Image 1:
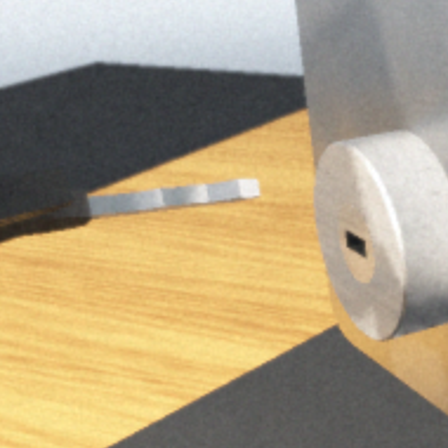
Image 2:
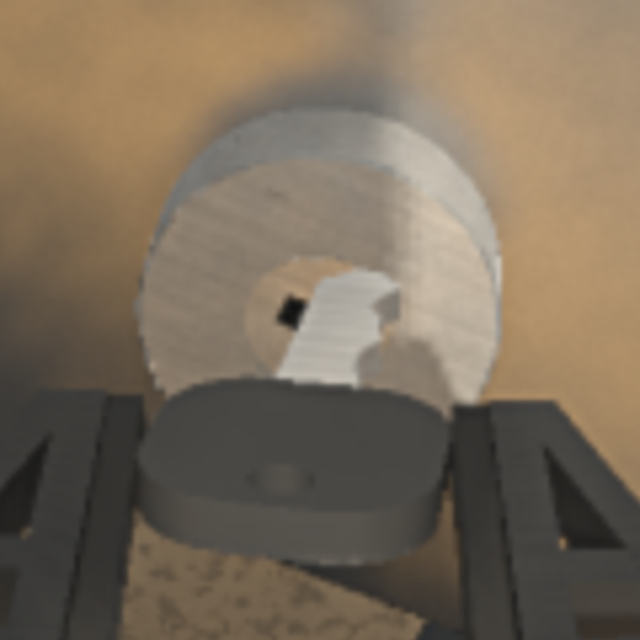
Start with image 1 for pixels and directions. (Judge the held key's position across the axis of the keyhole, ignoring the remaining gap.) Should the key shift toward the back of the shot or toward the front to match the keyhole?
Toward the back

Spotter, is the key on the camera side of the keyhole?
Yes

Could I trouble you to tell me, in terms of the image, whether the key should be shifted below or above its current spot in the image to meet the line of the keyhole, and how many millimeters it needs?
Below, 11 mm

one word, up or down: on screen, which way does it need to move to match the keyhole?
down

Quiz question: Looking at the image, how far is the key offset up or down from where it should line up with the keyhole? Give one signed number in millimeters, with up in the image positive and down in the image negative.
+11 mm

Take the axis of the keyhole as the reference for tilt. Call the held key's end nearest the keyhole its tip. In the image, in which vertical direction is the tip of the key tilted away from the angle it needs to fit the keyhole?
Down

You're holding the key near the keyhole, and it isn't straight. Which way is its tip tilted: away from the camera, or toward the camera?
toward
